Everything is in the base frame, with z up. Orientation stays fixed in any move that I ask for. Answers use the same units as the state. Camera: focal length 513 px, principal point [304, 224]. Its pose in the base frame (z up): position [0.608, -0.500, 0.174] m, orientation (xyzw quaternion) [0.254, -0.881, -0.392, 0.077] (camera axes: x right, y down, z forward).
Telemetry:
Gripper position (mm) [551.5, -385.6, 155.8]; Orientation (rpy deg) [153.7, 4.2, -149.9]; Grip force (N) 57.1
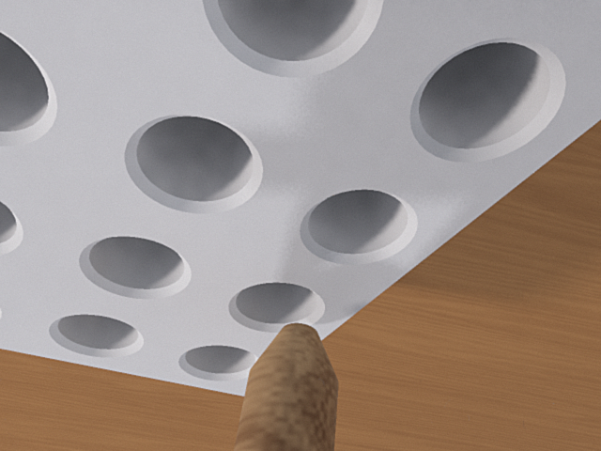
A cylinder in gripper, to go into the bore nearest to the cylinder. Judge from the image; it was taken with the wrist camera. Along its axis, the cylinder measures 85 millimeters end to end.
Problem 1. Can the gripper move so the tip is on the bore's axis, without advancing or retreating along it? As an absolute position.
[557.0, -382.1, 156.4]
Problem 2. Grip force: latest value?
57.1 N
